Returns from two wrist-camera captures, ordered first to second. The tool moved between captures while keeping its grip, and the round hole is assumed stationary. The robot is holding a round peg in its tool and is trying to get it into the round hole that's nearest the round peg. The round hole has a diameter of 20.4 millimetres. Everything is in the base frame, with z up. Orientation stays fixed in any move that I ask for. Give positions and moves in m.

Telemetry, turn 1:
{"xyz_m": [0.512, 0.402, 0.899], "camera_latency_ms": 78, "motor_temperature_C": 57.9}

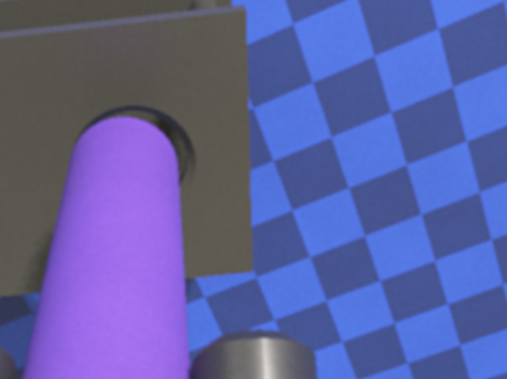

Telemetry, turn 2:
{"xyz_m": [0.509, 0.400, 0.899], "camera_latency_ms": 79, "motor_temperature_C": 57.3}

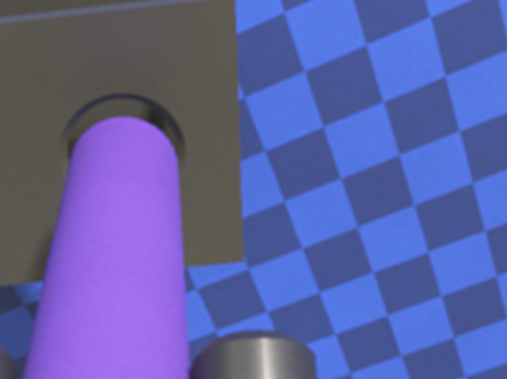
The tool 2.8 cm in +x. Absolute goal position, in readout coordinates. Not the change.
[0.537, 0.400, 0.899]
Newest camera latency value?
79 ms
